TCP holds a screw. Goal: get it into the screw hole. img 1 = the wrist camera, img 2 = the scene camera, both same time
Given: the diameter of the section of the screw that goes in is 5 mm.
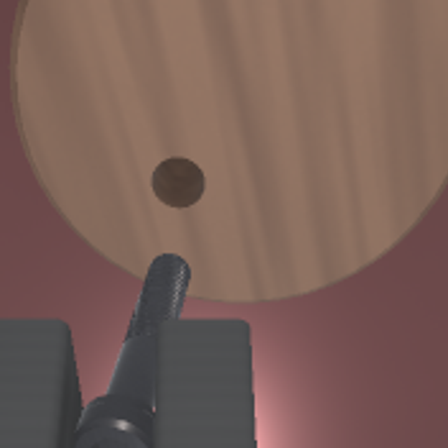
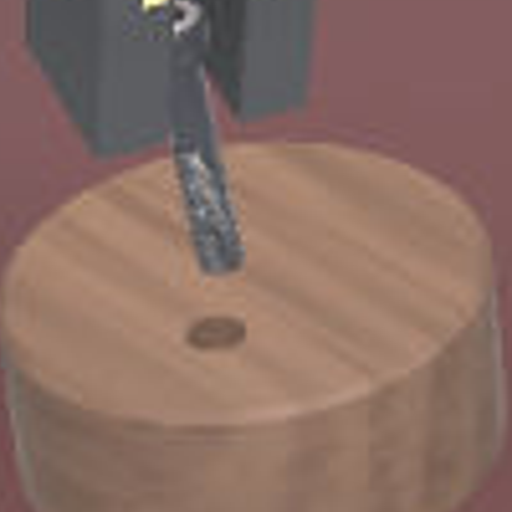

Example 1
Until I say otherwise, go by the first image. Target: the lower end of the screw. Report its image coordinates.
(170,271)
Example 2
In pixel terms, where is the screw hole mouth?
(178,183)
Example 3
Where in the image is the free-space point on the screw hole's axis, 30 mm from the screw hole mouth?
(155,325)
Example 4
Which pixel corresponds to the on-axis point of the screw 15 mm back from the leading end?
(146,348)
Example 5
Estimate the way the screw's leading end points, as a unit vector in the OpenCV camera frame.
[0.15, -0.66, 0.74]
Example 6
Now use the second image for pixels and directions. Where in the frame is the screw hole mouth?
(216,333)
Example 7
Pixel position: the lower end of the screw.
(222,261)
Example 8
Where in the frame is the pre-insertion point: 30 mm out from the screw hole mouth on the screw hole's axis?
(185,96)
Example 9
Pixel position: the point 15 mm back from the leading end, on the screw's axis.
(195,145)
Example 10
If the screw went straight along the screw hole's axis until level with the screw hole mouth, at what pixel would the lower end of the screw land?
(234,356)
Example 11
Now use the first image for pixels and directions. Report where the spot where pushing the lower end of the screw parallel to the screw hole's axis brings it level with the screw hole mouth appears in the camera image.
(178,220)
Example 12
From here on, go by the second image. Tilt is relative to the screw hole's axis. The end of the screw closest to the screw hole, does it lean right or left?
It leans right.
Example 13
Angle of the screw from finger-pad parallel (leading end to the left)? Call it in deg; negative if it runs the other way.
-8
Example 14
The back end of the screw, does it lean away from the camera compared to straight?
No
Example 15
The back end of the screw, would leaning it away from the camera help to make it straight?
Yes
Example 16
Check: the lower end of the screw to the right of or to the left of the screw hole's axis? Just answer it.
right
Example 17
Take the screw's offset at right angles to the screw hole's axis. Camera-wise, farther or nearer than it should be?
Nearer
